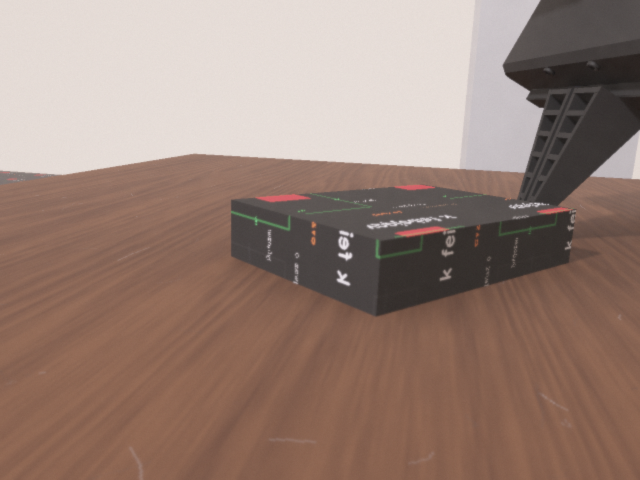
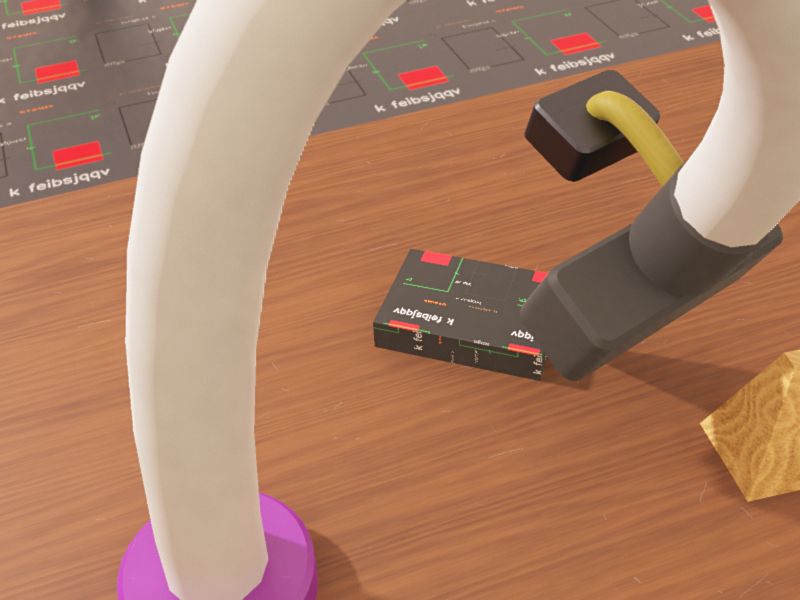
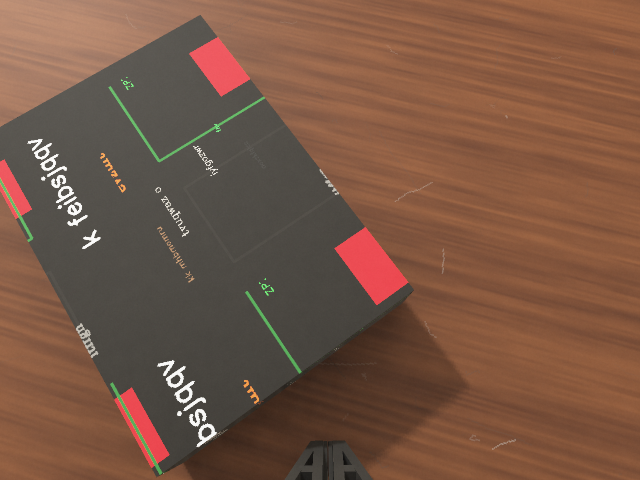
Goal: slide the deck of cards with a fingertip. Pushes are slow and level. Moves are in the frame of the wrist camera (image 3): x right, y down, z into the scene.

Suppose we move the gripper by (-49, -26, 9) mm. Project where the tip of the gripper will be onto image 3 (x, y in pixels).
(142, 337)

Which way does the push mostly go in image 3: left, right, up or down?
left

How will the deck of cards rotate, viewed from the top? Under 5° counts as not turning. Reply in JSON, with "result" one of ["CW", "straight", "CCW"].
{"result": "CW"}
